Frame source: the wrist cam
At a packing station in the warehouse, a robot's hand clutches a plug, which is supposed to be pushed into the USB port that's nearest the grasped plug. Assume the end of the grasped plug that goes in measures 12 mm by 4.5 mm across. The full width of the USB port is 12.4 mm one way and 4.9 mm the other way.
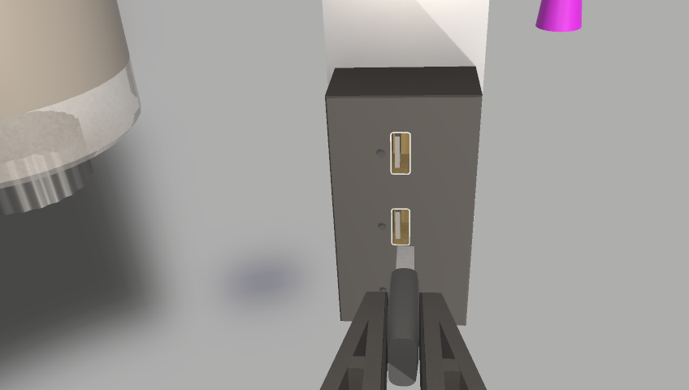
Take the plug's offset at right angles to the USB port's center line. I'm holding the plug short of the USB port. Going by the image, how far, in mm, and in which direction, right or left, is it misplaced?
1.8 mm, right

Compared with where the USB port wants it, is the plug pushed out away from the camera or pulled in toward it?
Pulled in

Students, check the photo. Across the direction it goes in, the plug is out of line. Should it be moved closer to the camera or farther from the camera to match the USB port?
Farther

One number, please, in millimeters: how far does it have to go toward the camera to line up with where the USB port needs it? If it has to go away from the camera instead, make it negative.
-2.5 mm
